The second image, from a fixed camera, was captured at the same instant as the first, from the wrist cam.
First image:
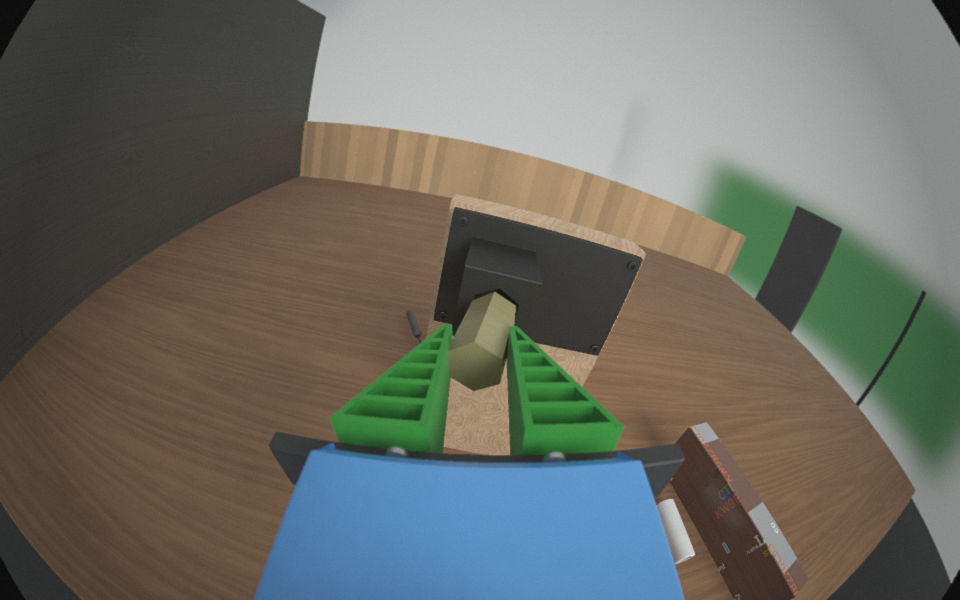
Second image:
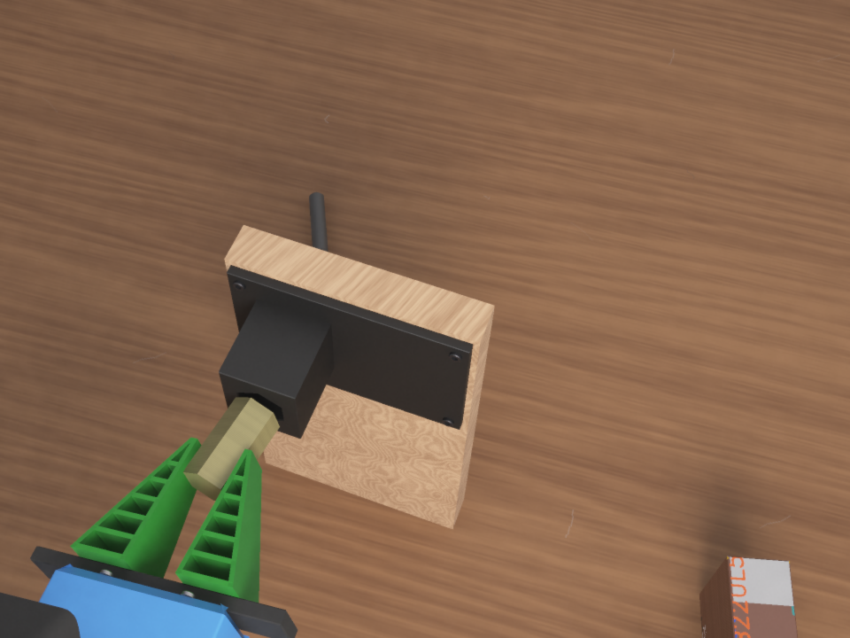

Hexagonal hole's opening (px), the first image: (493, 311)
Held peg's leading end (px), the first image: (493, 314)
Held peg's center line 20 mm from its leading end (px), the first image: (484, 339)
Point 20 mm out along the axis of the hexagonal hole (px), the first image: (491, 337)
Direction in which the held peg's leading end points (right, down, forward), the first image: [0.20, -0.47, 0.86]
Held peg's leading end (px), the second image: (257, 412)
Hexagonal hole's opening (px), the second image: (260, 406)
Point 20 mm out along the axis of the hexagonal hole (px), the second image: (239, 448)
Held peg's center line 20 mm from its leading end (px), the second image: (230, 450)
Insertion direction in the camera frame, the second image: [0.34, -0.79, 0.51]
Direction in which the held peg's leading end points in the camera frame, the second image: [0.47, -0.74, 0.48]
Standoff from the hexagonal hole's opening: 3 mm
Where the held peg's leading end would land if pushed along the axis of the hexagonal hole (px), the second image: (260, 406)
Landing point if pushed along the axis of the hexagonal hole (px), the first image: (493, 311)
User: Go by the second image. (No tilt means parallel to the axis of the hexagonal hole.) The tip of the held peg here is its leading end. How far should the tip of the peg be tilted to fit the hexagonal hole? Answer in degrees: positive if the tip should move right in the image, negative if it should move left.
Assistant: -8°
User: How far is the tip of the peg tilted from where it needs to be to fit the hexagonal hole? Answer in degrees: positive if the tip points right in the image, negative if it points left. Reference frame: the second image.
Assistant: +8°
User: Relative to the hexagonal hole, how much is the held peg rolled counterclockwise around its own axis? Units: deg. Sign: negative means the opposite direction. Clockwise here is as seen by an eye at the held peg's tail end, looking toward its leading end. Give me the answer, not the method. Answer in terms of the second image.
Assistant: 11
